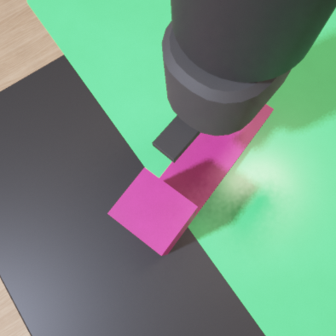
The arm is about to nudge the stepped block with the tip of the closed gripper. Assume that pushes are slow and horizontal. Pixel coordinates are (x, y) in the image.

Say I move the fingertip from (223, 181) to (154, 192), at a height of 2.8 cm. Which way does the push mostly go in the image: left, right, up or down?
left

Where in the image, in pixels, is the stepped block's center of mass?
(178, 191)

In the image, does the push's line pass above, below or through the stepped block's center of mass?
Through it

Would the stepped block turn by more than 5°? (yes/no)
no
